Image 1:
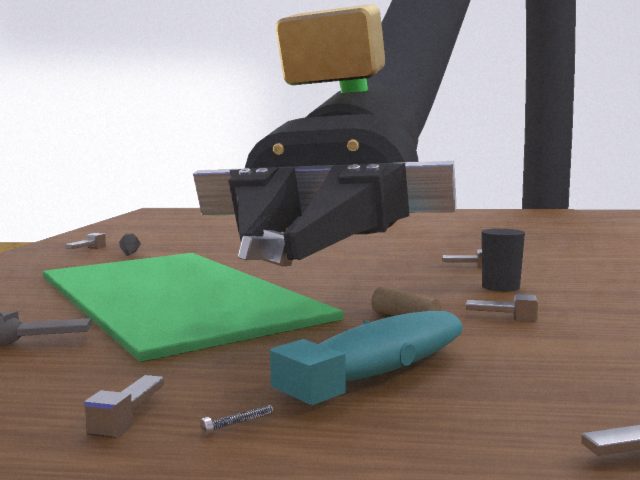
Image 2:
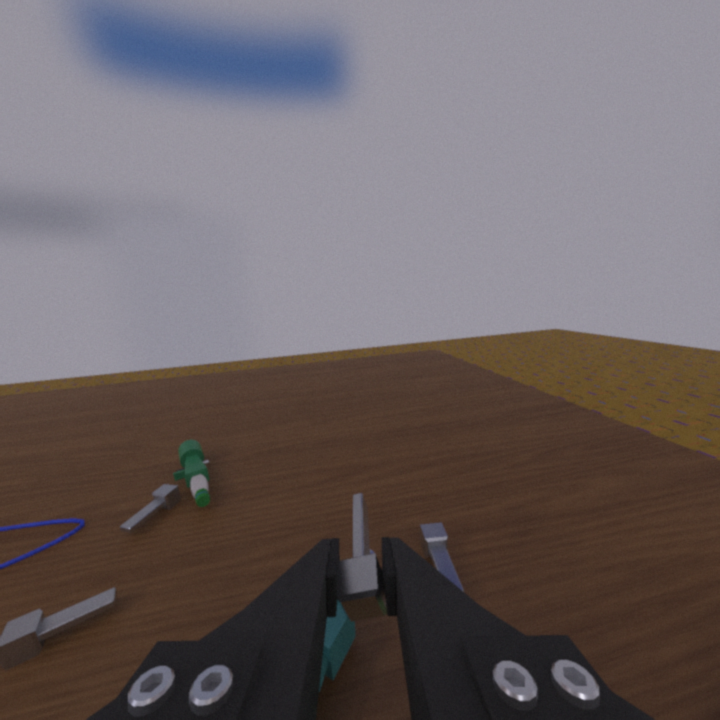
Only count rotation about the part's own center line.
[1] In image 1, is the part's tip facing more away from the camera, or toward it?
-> toward
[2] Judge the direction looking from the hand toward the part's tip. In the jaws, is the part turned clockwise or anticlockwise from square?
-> anticlockwise
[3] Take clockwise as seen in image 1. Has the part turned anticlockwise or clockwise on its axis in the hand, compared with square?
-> clockwise
